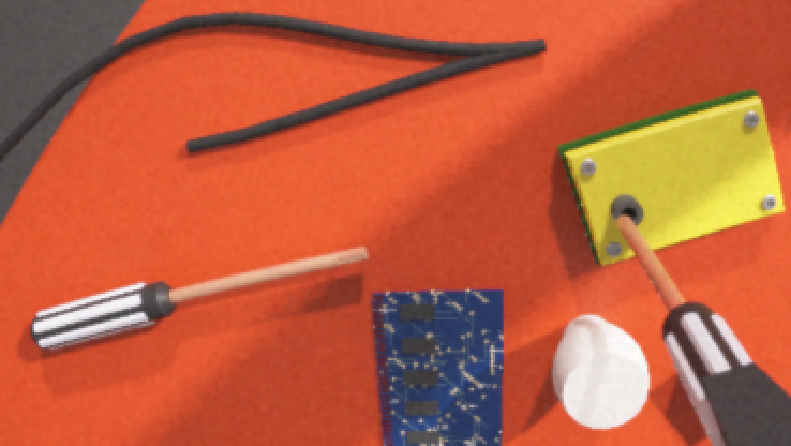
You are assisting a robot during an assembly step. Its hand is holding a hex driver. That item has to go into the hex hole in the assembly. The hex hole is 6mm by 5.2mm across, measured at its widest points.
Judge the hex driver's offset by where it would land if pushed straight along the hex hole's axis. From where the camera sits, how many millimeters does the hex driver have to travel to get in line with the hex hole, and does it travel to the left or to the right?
3 mm, to the right
